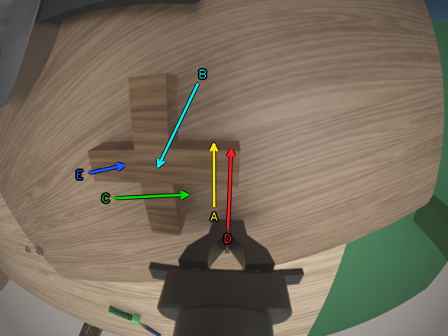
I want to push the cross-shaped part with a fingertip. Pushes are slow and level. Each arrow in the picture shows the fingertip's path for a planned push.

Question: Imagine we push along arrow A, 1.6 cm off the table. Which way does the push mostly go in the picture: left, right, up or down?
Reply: up

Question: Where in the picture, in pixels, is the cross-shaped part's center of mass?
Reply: [159, 161]

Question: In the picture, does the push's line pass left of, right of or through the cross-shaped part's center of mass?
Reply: Right of it

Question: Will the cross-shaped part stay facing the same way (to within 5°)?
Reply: No
